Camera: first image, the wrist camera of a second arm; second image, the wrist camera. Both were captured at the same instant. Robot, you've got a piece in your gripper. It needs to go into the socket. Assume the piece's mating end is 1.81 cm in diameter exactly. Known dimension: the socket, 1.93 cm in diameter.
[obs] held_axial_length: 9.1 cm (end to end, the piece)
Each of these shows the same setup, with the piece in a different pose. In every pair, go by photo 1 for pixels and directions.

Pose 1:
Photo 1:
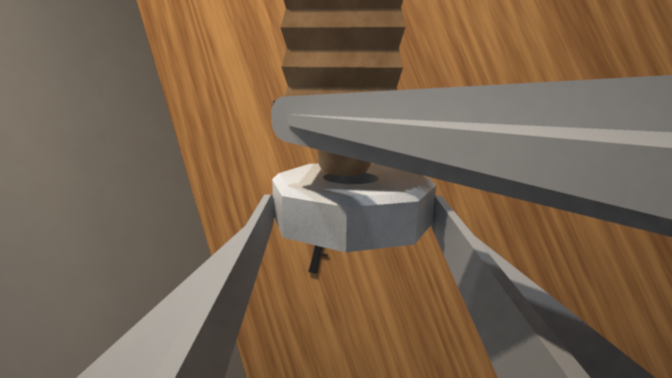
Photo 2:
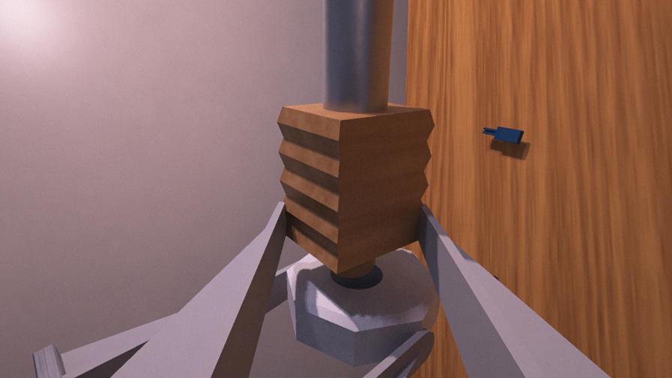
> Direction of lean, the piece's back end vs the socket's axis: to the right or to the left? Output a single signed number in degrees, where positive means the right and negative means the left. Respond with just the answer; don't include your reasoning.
0
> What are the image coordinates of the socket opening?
[350, 177]
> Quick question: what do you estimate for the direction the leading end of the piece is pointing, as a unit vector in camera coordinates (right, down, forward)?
[-0.01, 0.97, 0.26]
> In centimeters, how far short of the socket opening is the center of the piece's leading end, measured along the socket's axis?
0.25 cm

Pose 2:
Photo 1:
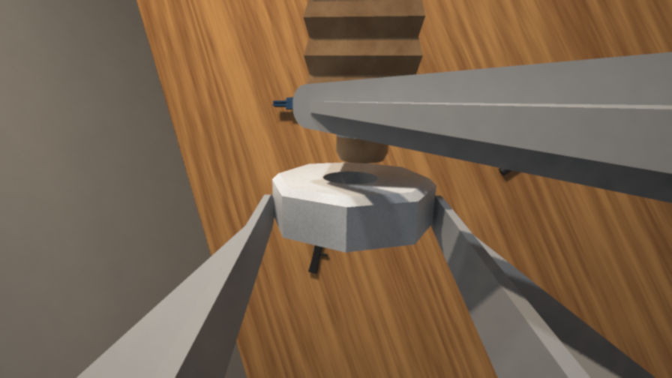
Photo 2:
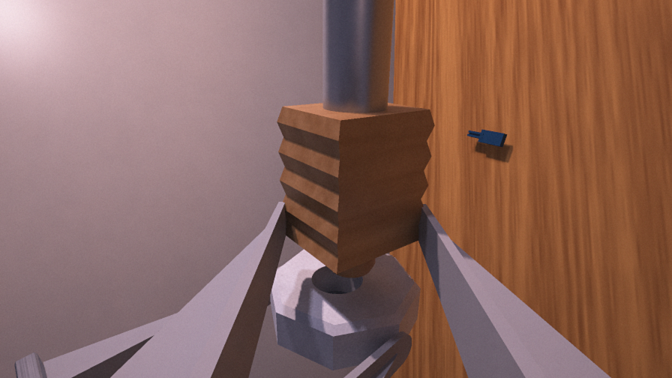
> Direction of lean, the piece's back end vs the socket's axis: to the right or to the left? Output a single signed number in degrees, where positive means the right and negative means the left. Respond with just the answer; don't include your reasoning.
0
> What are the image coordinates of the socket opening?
[350, 177]
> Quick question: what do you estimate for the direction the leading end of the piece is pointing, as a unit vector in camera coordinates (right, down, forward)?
[-0.01, 0.97, 0.26]
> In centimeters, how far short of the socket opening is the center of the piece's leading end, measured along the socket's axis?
0.59 cm
